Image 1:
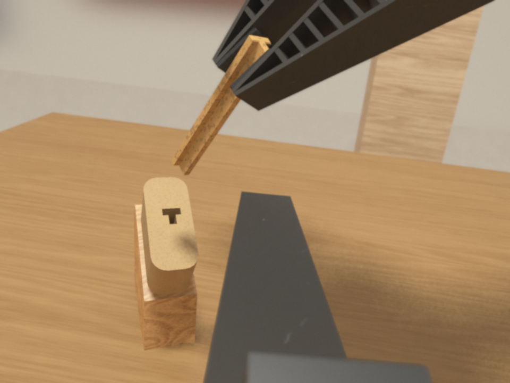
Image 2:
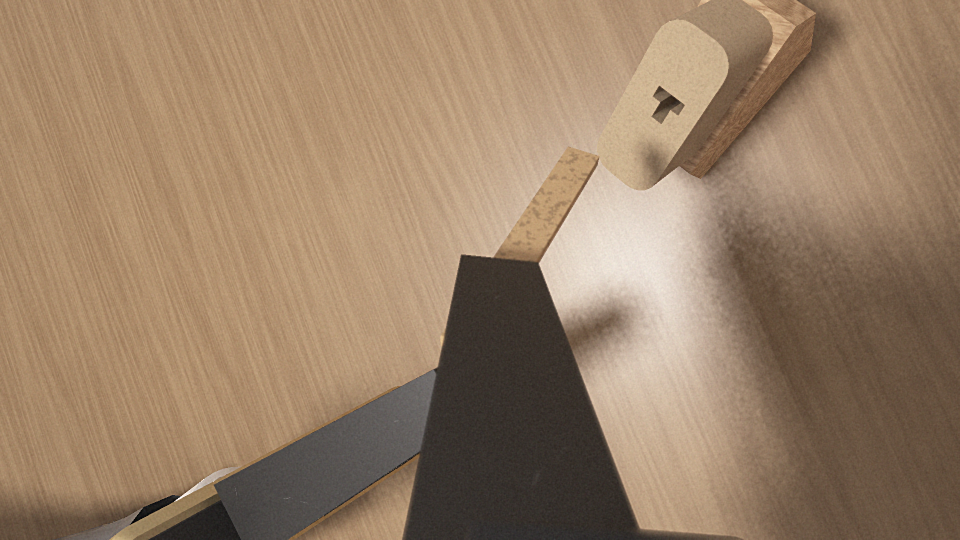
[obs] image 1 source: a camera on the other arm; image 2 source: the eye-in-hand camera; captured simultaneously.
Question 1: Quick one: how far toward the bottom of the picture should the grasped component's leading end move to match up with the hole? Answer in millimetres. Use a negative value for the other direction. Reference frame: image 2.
-0.4
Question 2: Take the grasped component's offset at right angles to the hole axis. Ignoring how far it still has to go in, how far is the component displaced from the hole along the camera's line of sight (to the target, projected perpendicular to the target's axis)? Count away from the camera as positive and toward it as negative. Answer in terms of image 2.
+0.9 mm
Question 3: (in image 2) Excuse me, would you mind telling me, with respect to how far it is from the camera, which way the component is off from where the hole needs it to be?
Too far from the camera
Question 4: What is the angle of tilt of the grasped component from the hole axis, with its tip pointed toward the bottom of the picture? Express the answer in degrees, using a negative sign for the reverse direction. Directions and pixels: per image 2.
-15
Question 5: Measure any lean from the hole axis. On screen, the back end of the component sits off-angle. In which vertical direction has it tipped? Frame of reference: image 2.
Down
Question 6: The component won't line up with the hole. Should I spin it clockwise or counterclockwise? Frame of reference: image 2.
Spin it 14° clockwise.
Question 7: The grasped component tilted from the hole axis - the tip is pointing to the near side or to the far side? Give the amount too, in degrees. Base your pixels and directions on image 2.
Far side, 7°
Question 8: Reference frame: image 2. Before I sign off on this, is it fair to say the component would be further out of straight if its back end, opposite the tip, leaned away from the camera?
No
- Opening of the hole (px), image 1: (172, 216)
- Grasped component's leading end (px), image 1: (182, 168)
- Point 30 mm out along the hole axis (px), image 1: (178, 182)
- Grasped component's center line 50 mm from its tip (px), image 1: (235, 88)
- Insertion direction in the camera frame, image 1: [-0.25, 0.57, 0.79]
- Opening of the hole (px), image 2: (664, 108)
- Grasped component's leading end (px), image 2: (581, 163)
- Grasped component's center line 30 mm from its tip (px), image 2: (538, 232)
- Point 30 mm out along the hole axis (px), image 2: (609, 143)
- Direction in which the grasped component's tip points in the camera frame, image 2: [0.42, -0.62, 0.66]
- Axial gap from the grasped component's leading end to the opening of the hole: 42.7 mm
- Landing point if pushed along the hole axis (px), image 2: (662, 110)
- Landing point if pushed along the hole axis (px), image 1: (172, 217)
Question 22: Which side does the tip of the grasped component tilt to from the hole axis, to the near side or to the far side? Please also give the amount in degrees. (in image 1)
Near side, 5°
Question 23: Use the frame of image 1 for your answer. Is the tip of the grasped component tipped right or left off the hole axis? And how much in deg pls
Left, 15°
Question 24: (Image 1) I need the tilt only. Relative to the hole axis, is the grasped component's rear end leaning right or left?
Right
